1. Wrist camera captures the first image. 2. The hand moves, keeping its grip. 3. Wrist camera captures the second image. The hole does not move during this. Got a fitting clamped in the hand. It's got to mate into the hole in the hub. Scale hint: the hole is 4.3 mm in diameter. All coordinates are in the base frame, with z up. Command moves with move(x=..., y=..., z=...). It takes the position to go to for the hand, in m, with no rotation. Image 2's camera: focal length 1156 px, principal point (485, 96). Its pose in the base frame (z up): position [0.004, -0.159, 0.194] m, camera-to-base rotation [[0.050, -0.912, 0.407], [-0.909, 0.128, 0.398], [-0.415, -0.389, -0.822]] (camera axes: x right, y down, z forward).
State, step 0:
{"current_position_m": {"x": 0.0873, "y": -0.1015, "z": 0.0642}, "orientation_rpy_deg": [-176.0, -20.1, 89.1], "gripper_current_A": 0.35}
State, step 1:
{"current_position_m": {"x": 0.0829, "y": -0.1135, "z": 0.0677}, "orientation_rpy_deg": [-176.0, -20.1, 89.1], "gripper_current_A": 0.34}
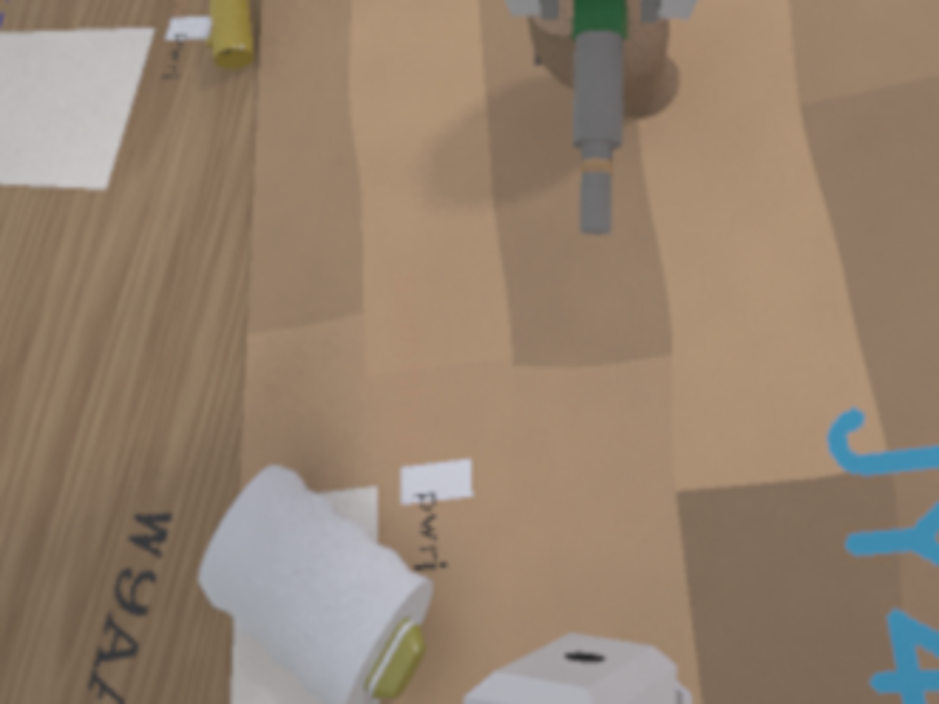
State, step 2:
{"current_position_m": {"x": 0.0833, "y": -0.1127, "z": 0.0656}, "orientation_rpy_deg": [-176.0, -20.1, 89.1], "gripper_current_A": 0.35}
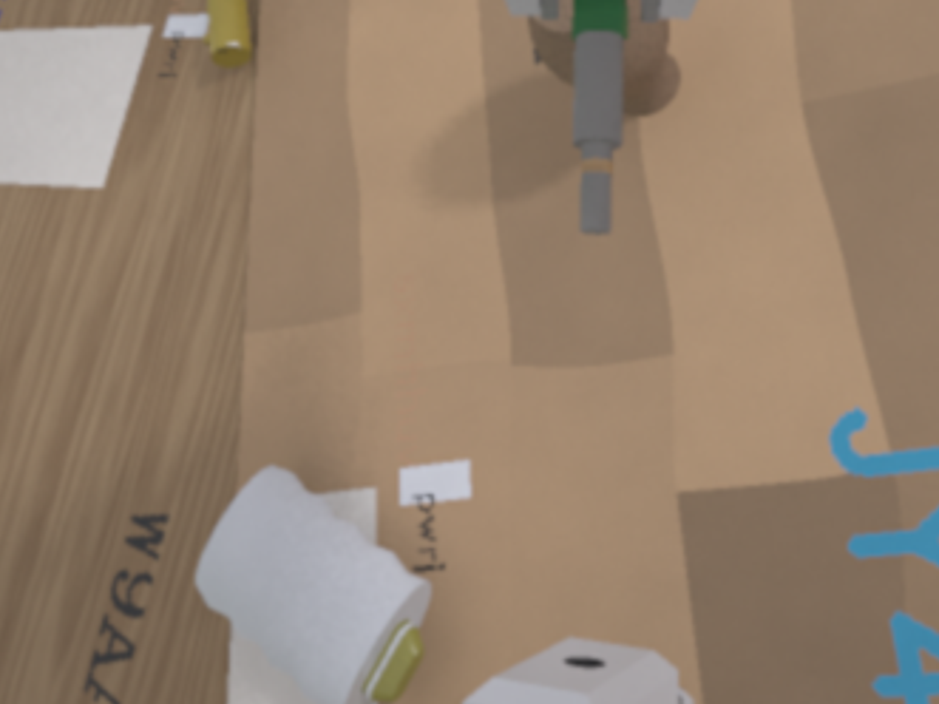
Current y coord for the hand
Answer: -0.1127

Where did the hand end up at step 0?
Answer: {"x": 0.0873, "y": -0.1015, "z": 0.0642}

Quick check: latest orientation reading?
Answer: [-176.0, -20.1, 89.1]

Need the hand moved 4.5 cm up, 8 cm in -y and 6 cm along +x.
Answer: move(x=0.1433, y=-0.1927, z=0.1106)
